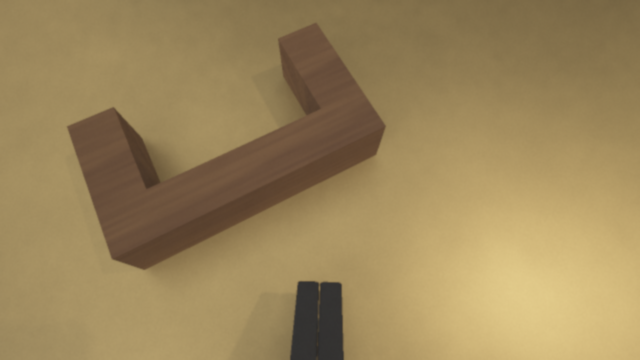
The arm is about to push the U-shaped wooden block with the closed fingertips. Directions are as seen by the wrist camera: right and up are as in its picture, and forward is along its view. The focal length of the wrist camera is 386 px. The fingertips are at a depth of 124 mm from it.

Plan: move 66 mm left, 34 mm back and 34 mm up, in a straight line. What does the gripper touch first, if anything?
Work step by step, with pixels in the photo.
Path of the gripper's tip: [318, 305] to [32, 206]
Height above the table: 14 mm to 58 mm
Nothing is in the way.
Answer: Nothing

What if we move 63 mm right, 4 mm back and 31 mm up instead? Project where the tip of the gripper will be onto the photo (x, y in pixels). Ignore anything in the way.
[522, 209]
